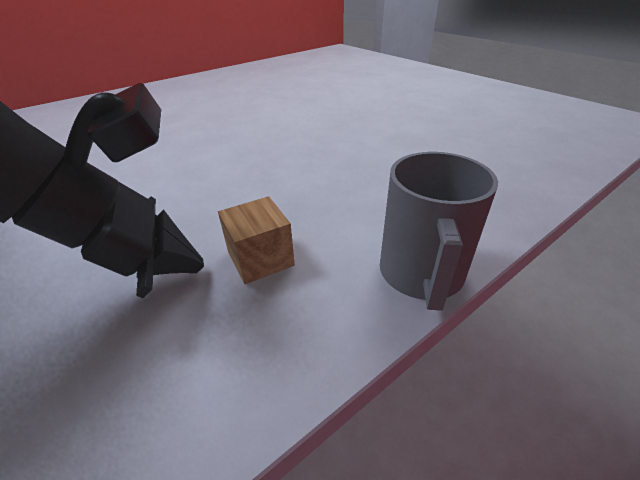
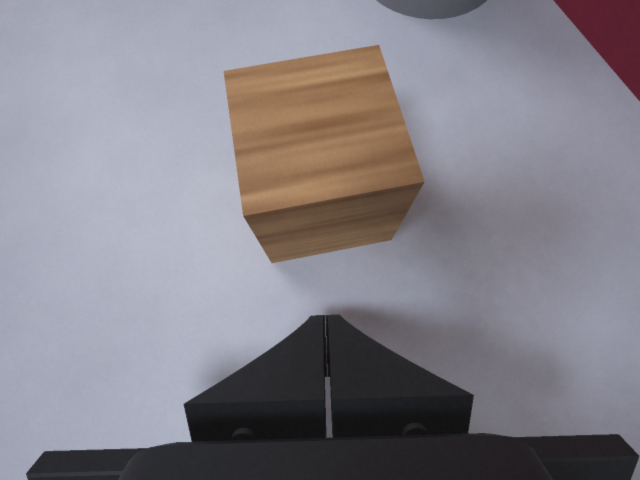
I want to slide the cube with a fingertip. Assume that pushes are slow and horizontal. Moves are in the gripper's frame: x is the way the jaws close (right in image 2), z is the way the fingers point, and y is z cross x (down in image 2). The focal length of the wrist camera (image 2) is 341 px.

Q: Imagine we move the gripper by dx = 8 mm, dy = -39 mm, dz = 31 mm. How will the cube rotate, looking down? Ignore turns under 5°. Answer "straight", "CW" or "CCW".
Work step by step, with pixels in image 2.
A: The push goes from [325, 326] to [341, 202].
In image 2, it goes mostly up.
The center of mass is at [319, 167]. Projected to the push's height, it's at [319, 188].
The push's line passes right of the center of mass.
Pushing up, right of the center of mass, turns it counterclockwise.
Answer: CCW
